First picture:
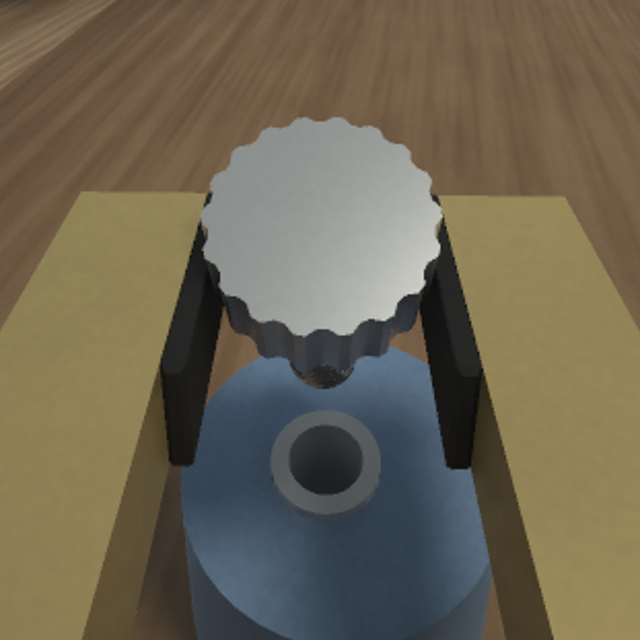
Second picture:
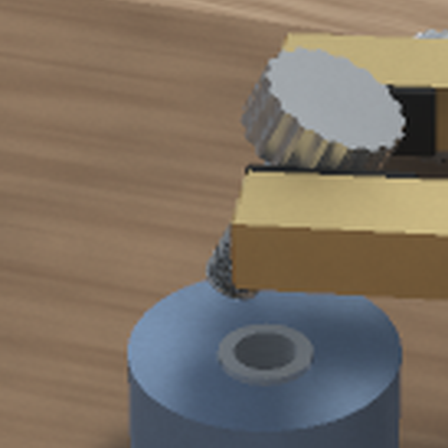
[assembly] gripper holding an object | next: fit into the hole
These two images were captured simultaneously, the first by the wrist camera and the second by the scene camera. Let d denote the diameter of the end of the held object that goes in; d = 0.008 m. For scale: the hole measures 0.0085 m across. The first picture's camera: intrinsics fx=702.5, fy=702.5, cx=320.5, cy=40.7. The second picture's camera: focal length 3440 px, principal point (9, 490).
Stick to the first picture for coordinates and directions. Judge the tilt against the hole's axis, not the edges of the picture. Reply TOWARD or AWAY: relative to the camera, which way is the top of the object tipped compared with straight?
TOWARD
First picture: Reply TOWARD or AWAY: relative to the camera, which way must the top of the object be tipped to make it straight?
AWAY
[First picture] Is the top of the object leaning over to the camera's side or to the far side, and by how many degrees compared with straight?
To the camera's side, 25 degrees.
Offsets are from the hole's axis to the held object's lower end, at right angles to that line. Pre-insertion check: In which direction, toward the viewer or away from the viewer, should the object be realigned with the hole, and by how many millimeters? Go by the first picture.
Toward the viewer, 4.5 mm
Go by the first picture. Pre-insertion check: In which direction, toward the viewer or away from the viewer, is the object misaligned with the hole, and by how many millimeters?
Away from the viewer, 4.5 mm
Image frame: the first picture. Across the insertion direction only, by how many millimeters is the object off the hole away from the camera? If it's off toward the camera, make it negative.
+4.5 mm
